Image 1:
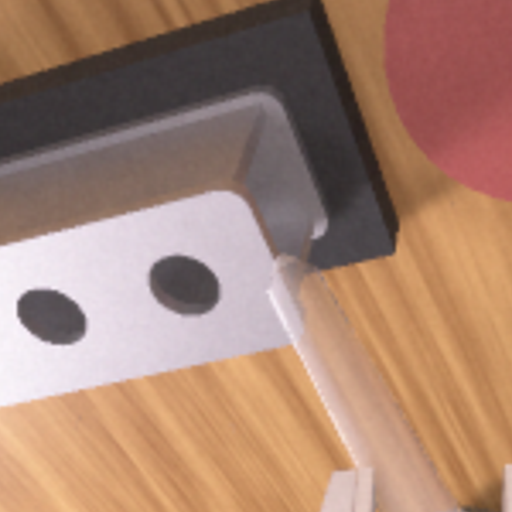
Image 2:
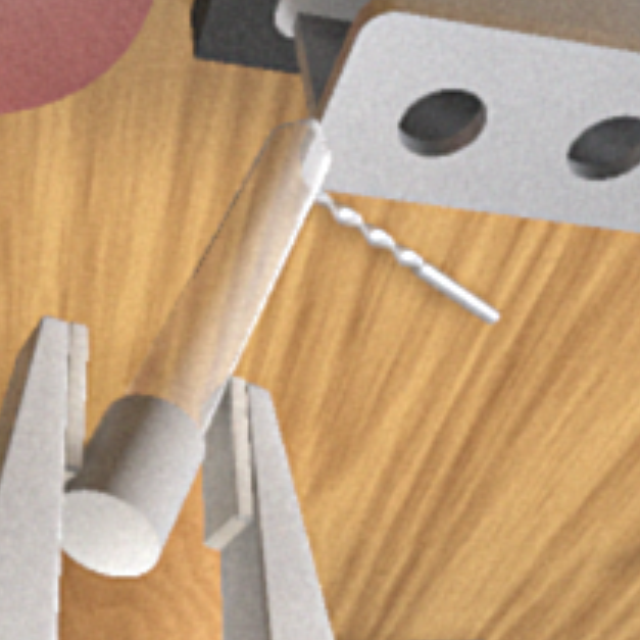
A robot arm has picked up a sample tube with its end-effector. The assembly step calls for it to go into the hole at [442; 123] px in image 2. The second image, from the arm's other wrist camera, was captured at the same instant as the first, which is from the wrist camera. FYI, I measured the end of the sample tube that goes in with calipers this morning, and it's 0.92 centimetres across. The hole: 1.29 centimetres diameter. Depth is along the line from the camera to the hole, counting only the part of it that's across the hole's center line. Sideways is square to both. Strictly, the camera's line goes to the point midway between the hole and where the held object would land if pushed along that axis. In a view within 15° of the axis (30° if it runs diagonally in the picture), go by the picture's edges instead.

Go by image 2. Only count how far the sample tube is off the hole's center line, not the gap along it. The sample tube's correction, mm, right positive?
18 mm
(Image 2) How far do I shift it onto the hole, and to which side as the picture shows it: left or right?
18 mm to the right
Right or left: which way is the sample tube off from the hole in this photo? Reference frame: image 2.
It's off to the left.
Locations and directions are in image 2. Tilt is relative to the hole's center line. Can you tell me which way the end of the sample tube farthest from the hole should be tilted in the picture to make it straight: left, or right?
Right
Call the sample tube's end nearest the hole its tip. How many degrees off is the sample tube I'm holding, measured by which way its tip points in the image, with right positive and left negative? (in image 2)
16.8°
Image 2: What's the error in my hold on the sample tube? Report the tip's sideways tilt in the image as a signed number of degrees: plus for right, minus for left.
16.8°
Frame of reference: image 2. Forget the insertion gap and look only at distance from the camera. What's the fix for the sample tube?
Move it away from the camera.
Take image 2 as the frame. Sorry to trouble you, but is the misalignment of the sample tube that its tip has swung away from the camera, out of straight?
Yes
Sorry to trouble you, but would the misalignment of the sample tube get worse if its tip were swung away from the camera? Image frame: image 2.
Yes
